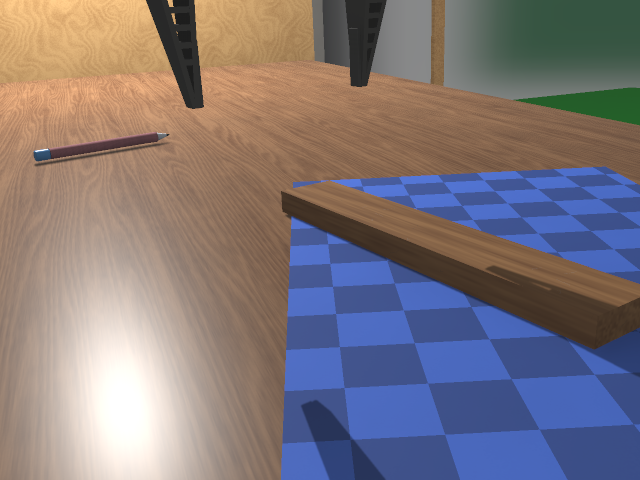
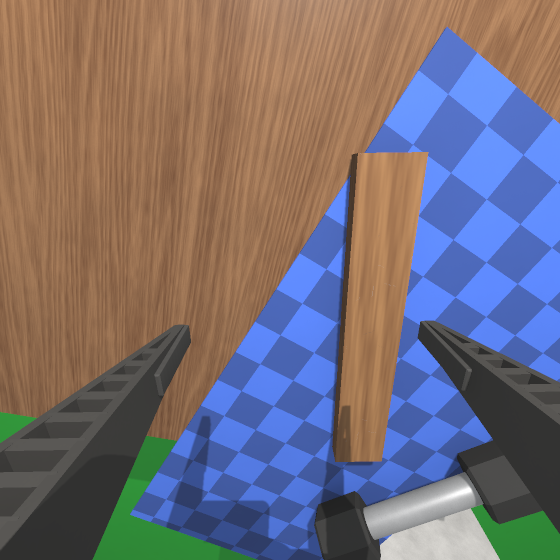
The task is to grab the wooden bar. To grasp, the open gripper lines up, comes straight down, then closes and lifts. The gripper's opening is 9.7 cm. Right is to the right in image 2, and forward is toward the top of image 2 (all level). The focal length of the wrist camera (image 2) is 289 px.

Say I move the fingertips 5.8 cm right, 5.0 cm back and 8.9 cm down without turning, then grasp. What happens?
It's held firmly, and lifts cleanly.
